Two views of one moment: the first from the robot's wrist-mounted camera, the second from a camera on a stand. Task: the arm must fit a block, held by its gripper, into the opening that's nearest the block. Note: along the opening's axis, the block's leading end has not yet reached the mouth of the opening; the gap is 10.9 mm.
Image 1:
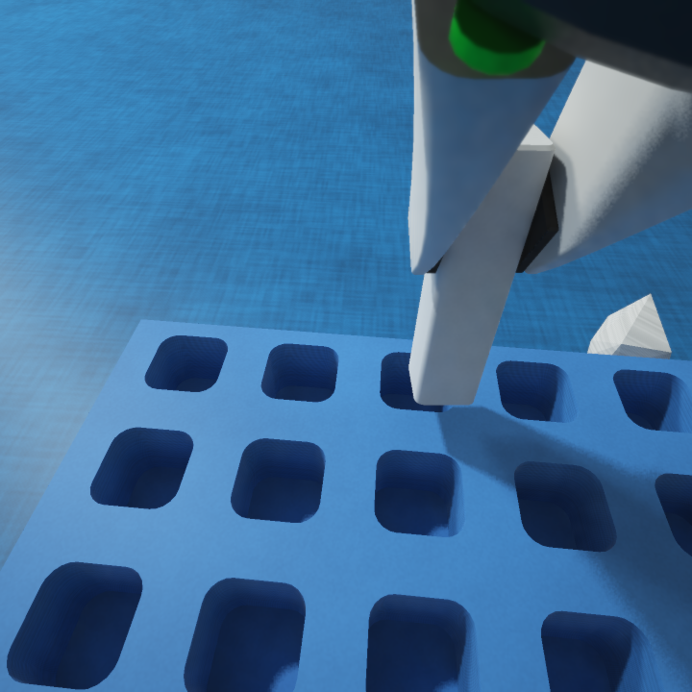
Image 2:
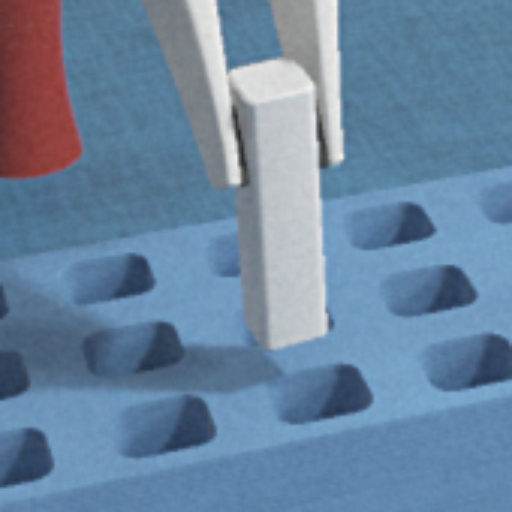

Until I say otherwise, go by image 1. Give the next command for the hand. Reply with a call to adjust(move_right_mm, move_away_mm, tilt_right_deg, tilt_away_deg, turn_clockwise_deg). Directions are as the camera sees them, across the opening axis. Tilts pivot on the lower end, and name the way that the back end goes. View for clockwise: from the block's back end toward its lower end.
adjust(-5.8, 8.6, 1, -5, 6)
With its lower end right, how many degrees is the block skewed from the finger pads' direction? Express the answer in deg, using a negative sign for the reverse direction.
-2
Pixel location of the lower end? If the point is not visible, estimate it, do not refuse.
(439, 384)
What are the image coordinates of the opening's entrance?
(417, 380)
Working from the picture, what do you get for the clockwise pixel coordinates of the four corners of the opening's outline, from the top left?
(381, 350), (451, 356), (456, 413), (379, 407)
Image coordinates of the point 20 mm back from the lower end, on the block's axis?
(455, 319)
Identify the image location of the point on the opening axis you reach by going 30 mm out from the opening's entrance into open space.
(434, 297)
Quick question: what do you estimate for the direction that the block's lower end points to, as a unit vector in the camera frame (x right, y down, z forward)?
[-0.03, 0.74, 0.67]
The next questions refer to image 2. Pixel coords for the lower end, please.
(285, 327)
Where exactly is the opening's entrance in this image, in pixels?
(318, 393)
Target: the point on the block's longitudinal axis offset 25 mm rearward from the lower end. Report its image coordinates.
(279, 223)
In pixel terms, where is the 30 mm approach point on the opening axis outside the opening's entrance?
(309, 261)
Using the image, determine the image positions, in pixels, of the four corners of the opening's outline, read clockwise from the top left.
(259, 379), (354, 359), (379, 408), (281, 428)
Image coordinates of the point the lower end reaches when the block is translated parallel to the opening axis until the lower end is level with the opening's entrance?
(288, 373)
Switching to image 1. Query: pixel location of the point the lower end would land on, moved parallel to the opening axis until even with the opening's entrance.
(432, 410)
